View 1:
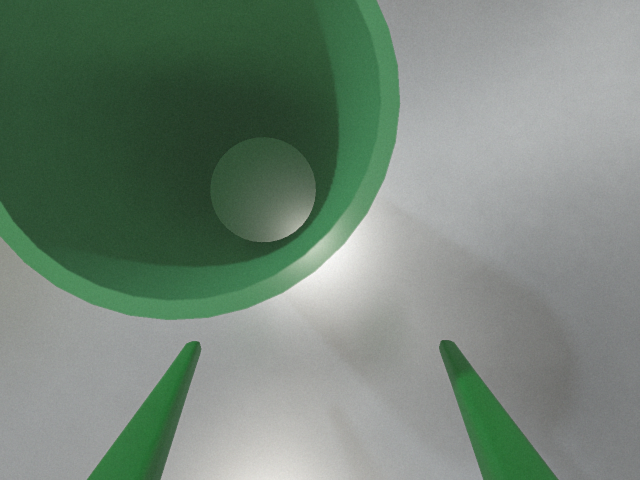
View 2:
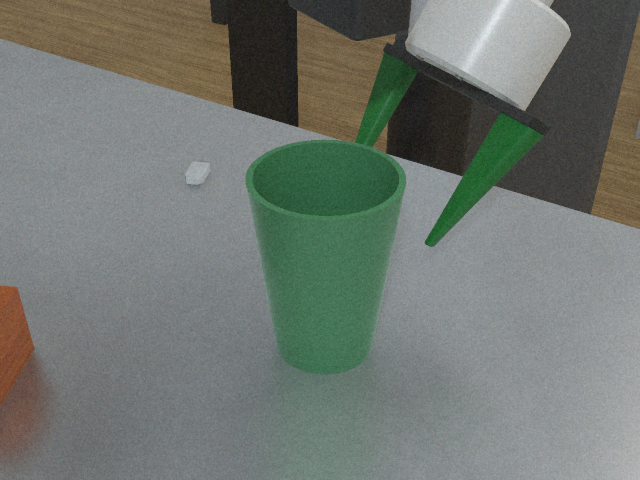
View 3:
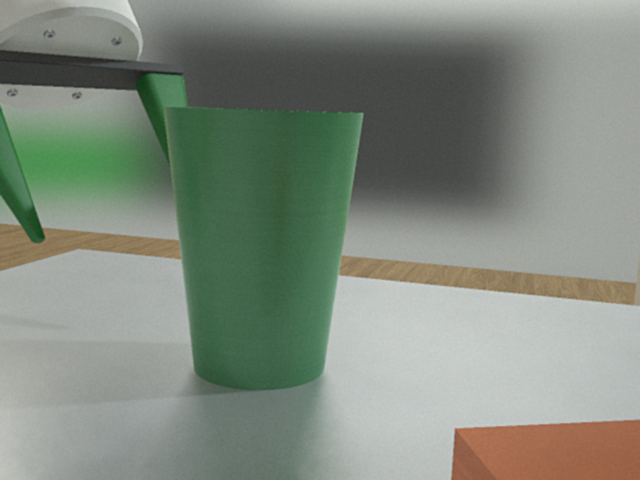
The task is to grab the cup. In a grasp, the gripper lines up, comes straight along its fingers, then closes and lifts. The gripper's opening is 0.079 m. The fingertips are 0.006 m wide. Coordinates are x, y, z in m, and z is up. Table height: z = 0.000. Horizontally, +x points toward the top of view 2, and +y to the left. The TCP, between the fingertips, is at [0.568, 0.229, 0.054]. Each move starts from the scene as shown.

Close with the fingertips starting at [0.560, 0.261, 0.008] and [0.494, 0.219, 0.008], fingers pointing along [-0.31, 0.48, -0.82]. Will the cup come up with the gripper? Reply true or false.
false

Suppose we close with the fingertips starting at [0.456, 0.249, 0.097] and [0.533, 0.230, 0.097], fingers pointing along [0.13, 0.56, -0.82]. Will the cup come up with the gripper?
No

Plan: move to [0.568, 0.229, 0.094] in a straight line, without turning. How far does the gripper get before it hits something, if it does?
All the way

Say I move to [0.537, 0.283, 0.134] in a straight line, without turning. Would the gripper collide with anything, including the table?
Yes.
